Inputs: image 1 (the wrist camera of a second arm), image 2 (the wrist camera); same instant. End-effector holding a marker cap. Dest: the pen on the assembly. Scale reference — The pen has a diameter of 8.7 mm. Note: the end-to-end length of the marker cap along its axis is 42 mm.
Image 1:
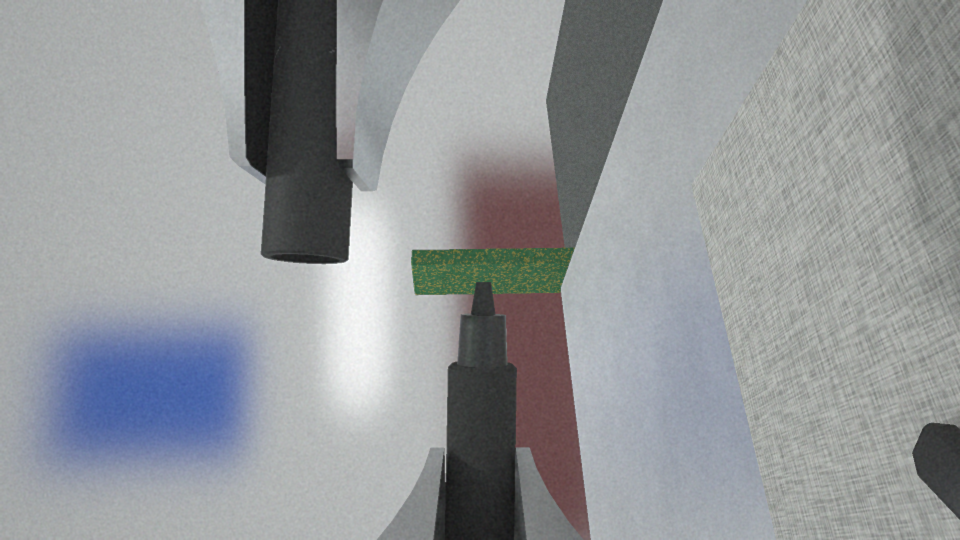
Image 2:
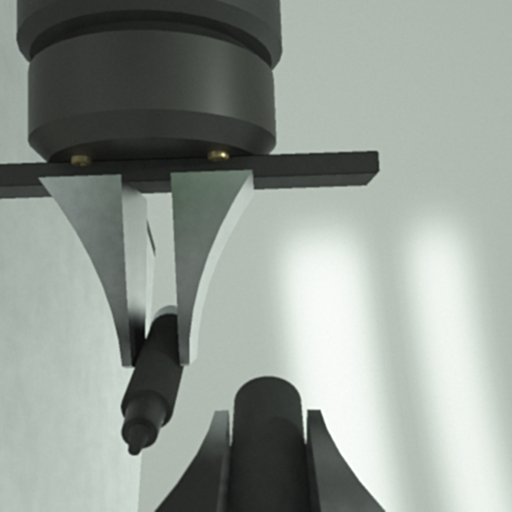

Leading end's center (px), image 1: [305, 258]
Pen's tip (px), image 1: [483, 281]
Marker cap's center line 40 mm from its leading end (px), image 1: [320, 13]
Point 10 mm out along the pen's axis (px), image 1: [484, 224]
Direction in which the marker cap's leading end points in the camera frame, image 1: [-0.03, 0.99, -0.12]
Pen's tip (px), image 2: [134, 450]
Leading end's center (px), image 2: [267, 402]
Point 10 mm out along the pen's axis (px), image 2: [123, 484]
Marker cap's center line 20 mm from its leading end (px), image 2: [268, 483]
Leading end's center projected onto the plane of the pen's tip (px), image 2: [267, 394]
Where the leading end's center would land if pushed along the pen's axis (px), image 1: [305, 278]
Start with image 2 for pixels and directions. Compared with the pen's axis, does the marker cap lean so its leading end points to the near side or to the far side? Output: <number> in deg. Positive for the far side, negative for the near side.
-5.5
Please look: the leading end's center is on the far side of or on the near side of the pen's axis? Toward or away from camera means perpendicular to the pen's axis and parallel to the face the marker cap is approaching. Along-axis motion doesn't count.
Near side
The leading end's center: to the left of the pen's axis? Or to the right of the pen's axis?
Right
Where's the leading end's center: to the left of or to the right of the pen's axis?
Right
